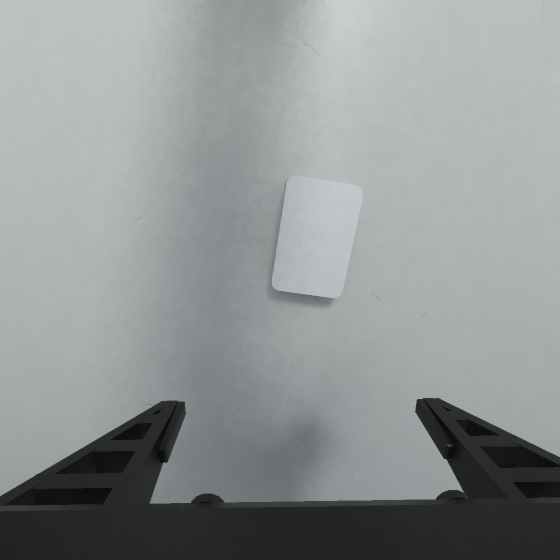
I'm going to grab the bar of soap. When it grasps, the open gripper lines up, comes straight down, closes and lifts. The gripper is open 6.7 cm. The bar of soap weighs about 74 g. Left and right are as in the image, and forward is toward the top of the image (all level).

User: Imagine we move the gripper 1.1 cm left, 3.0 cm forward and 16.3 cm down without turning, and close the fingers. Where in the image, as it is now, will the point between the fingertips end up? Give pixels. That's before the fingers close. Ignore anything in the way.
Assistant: (269, 228)

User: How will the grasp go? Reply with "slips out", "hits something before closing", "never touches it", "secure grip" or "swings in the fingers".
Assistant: hits something before closing

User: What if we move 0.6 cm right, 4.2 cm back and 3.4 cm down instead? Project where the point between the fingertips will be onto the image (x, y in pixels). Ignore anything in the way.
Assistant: (307, 438)

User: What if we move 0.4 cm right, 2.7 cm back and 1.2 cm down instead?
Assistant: (309, 449)
